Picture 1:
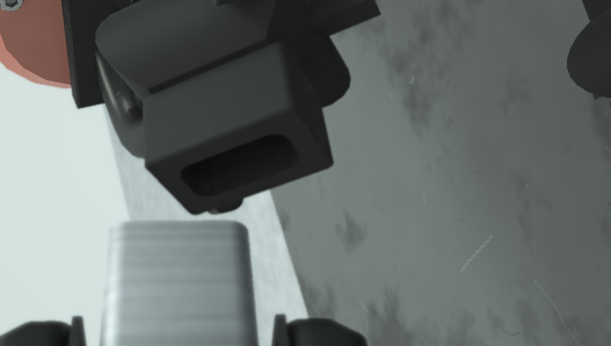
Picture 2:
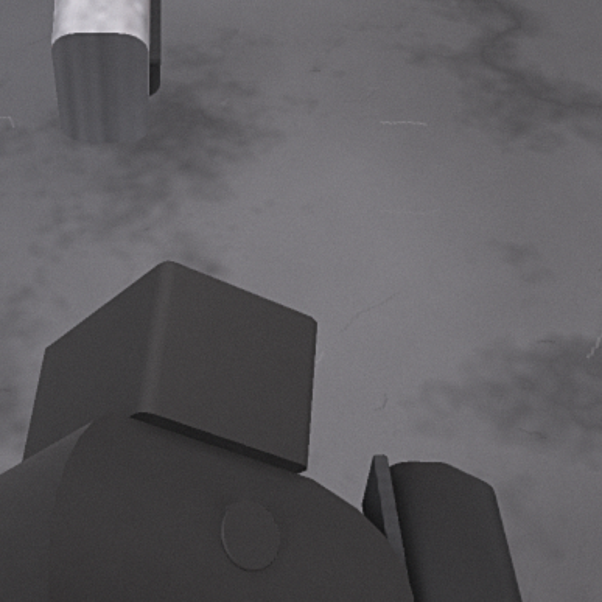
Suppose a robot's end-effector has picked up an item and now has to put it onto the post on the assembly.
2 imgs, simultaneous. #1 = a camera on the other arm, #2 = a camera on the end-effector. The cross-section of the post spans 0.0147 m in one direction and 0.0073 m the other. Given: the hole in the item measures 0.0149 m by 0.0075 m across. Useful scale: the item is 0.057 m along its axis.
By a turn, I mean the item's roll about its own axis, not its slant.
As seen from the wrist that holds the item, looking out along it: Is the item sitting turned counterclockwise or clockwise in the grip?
Clockwise
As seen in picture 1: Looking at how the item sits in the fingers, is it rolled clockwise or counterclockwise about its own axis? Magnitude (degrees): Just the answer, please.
Counterclockwise, 29 degrees
